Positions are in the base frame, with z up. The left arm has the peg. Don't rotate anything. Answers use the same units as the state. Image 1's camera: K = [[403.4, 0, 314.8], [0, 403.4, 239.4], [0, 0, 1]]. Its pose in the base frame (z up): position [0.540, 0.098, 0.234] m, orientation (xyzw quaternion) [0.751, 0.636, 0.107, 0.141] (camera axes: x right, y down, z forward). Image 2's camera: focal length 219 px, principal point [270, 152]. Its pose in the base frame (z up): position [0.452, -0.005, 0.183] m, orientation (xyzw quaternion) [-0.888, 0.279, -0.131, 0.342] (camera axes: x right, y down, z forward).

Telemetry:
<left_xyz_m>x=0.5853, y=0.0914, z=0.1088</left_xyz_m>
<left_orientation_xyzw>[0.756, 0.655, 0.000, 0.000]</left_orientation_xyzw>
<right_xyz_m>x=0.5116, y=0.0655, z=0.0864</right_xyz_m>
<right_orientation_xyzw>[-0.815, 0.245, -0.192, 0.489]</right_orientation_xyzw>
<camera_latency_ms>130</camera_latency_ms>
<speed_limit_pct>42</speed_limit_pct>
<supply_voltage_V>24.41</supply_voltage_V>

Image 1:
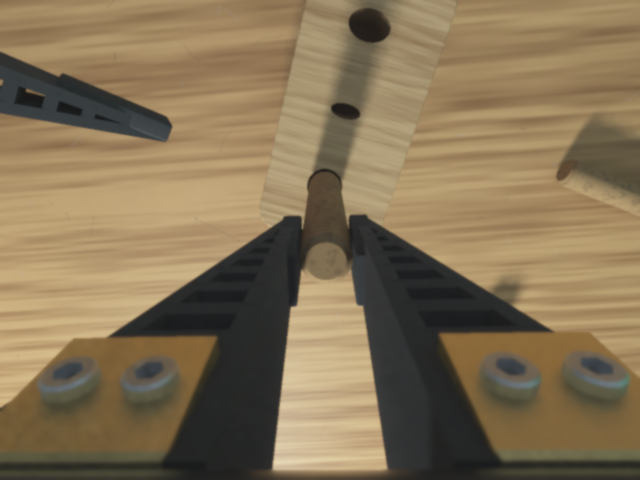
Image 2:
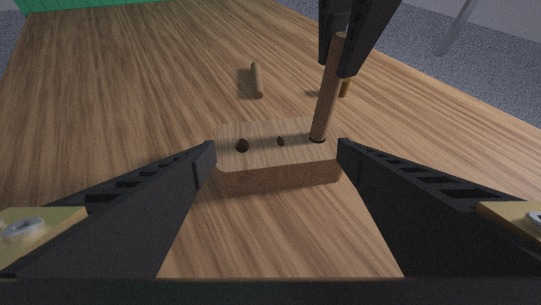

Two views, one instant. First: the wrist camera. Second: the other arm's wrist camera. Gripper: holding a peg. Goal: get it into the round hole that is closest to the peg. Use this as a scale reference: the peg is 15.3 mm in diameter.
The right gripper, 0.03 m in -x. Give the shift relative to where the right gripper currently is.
x=-0.0300, y=0.0000, z=0.0000

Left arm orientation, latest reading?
[0.756, 0.655, 0.000, 0.000]
